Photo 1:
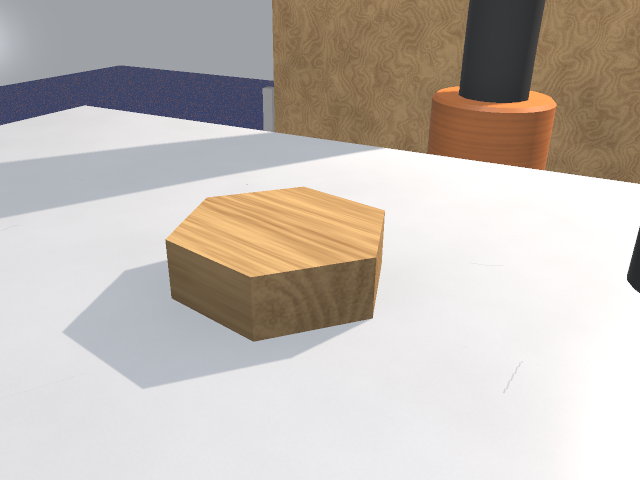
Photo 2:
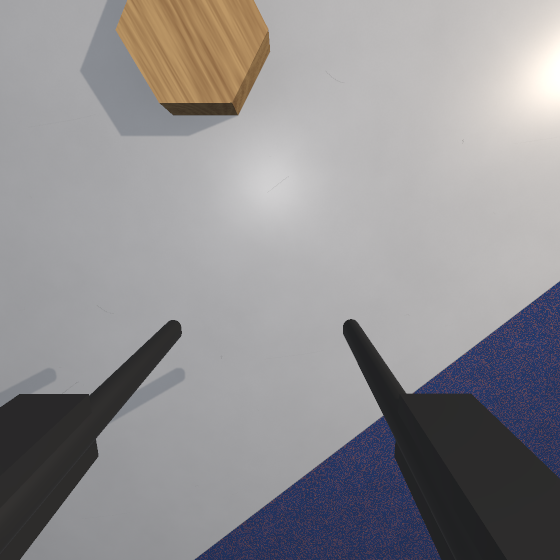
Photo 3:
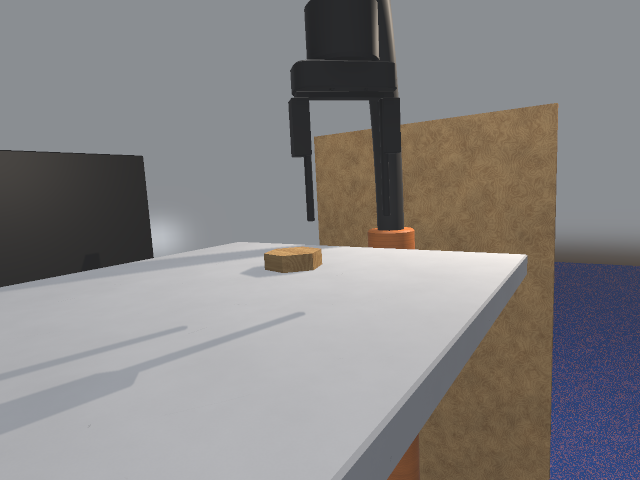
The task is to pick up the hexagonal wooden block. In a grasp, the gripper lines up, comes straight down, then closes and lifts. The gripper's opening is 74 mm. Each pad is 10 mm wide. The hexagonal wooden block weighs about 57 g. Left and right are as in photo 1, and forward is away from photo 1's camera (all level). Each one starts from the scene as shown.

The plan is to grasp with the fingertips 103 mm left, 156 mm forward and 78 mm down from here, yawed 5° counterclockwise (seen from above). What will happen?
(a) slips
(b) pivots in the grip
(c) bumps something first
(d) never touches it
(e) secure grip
c

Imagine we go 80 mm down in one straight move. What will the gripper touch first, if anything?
The table

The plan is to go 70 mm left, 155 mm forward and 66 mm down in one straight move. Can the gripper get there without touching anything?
No.

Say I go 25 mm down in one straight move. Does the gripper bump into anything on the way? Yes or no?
No

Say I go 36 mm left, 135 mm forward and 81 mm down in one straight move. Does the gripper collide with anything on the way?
Yes.
